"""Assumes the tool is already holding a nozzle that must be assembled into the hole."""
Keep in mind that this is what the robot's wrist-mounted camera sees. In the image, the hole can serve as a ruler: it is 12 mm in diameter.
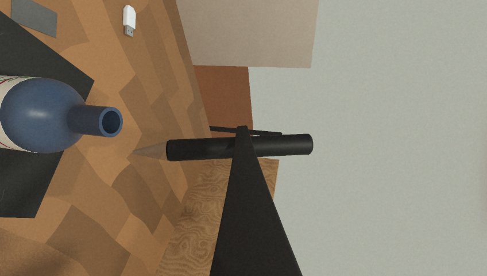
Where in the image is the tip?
(133,152)
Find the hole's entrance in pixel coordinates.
(111,122)
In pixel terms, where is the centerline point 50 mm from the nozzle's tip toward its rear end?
(225,147)
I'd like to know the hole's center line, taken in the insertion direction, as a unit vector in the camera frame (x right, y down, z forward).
[-0.97, -0.10, 0.22]
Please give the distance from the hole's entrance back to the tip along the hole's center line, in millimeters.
9.0 mm
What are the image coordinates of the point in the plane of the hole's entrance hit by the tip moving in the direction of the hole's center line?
(119,150)
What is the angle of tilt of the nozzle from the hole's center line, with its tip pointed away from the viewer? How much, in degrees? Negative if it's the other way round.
-16.6
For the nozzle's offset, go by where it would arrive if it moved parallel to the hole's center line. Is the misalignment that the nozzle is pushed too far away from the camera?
Yes
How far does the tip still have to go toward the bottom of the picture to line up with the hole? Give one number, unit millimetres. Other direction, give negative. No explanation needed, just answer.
-14.5
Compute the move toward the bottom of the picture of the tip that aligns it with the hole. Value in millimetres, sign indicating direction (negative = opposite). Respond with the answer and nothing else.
-14.5
